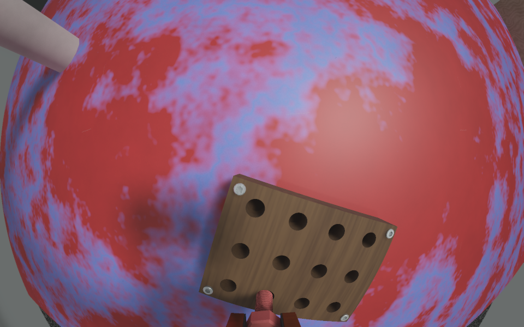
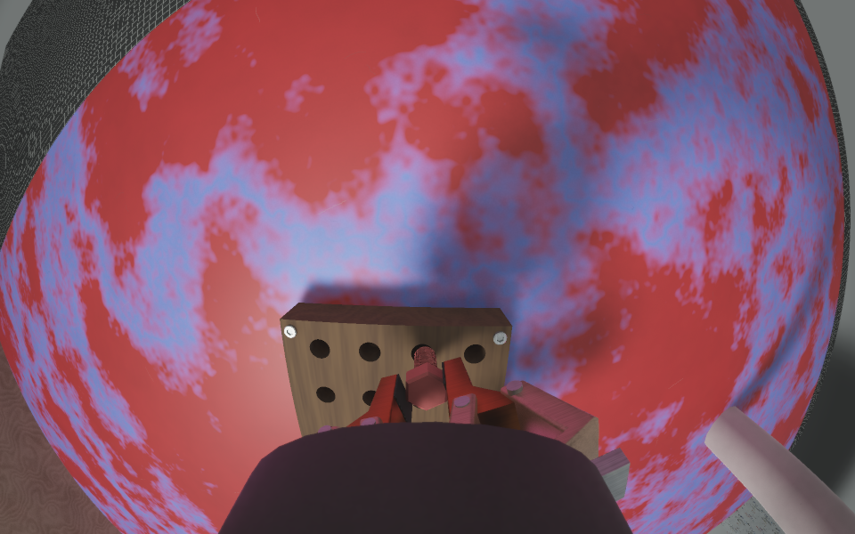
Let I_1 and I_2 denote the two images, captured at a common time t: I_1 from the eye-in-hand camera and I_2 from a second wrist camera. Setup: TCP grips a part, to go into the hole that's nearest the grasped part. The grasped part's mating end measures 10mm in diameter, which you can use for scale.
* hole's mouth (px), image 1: (265, 296)
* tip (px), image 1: (264, 295)
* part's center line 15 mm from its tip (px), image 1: (263, 311)
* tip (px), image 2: (425, 355)
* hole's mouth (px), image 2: (422, 353)
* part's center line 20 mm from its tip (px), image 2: (426, 378)
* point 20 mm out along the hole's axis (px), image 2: (422, 377)
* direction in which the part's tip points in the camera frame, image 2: [-0.03, -0.19, 0.98]
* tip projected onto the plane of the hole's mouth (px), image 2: (425, 355)
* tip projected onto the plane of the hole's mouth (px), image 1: (264, 295)
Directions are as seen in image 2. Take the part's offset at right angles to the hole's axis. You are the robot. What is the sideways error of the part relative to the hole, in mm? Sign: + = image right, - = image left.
+1.3 mm
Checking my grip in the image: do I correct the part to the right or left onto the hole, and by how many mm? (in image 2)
Left, 1.3 mm
